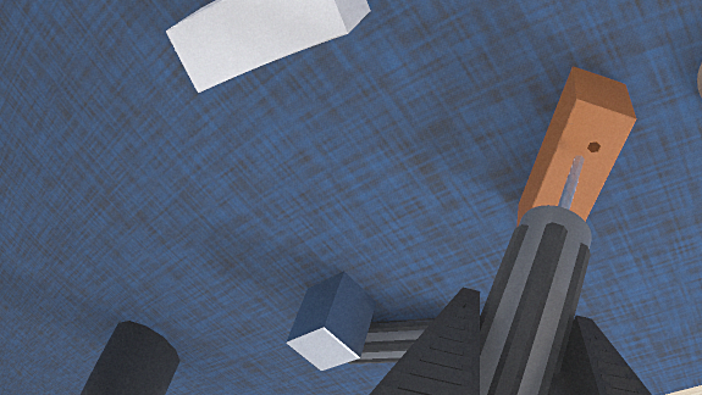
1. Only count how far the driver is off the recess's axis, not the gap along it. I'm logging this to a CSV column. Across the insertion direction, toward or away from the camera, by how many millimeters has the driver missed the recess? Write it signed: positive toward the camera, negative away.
-1.6
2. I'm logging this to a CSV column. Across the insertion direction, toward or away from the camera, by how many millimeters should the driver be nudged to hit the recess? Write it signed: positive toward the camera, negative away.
1.6
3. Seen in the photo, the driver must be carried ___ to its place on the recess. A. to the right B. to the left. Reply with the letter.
A
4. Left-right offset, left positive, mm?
4.9 mm
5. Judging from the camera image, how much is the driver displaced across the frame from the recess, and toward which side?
4.9 mm toward the left
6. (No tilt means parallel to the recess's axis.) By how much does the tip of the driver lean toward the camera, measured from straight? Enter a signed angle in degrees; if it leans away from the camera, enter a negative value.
3.3°
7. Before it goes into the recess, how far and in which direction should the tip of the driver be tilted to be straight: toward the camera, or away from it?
3.3° away from the camera
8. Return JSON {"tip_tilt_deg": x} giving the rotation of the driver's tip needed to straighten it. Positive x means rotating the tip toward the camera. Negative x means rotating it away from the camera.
{"tip_tilt_deg": -3.3}
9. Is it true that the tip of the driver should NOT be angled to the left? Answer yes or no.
no
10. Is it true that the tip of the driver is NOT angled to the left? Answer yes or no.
yes
